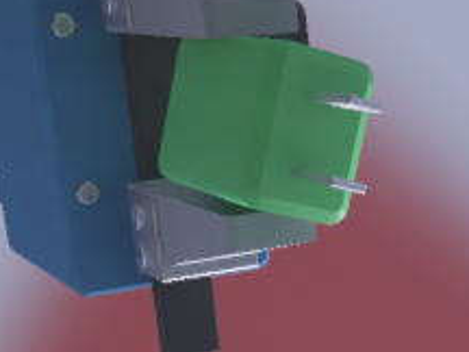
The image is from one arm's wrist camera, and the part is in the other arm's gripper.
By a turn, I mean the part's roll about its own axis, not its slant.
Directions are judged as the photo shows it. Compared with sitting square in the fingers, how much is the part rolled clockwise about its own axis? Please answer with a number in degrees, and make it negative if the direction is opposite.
19
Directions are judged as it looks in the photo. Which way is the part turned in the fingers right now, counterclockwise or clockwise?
Clockwise
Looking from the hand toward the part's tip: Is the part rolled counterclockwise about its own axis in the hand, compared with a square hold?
Yes
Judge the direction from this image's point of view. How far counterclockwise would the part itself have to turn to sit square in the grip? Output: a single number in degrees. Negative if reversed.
19
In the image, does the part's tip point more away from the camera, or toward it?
Toward
